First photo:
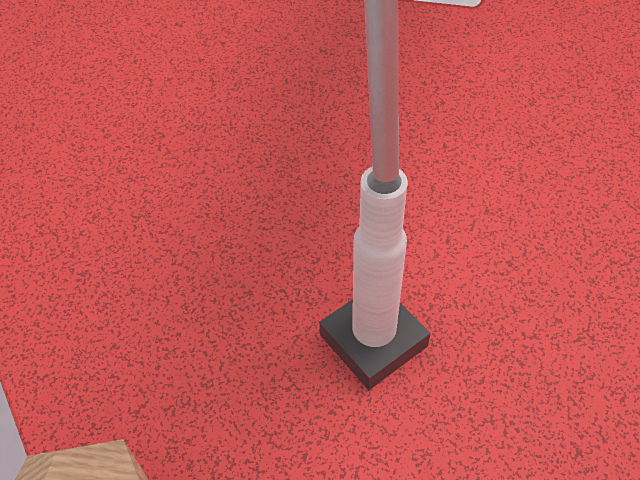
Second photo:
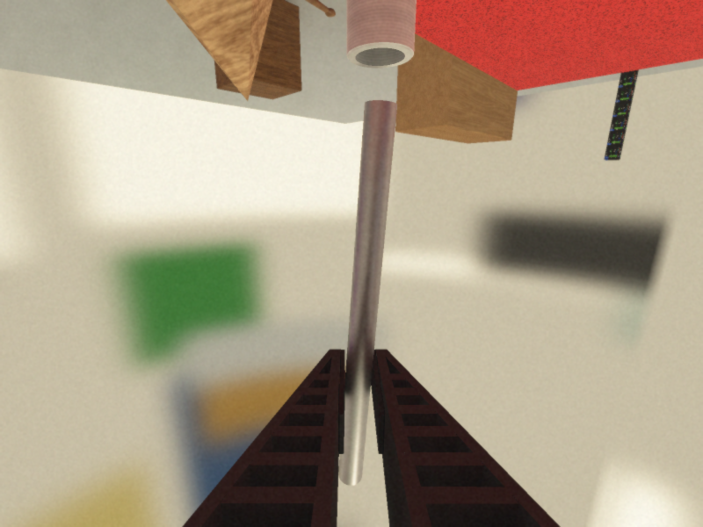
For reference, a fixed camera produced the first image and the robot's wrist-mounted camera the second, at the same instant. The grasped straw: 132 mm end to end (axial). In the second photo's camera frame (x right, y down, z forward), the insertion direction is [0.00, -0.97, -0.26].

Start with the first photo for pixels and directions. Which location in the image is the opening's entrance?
(384, 180)
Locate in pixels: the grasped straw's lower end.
(385, 172)
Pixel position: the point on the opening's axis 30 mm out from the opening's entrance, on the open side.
(388, 120)
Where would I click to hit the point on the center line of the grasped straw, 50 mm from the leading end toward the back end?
(382, 56)
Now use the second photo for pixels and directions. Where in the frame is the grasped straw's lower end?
(380, 104)
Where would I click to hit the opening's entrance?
(380, 57)
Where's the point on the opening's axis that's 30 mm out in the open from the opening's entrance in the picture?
(377, 177)
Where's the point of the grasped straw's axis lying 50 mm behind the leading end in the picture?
(366, 273)
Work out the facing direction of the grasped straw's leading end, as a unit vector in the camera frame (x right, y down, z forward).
[0.06, -0.96, -0.26]
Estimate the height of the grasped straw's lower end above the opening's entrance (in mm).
10.0 mm
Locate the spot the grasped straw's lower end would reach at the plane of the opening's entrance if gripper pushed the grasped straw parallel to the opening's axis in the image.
(381, 64)
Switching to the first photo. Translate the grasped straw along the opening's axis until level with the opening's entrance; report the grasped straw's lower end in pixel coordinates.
(384, 191)
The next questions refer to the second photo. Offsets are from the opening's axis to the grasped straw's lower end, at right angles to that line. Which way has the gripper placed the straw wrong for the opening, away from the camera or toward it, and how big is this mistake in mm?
Away from the camera, 4.9 mm.
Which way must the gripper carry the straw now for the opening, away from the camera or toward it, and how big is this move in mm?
Toward the camera, 4.9 mm.
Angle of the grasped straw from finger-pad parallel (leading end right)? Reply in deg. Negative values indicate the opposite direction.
4
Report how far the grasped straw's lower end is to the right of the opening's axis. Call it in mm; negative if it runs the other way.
0.5
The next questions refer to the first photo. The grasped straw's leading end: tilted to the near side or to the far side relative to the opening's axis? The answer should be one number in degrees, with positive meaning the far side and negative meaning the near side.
0
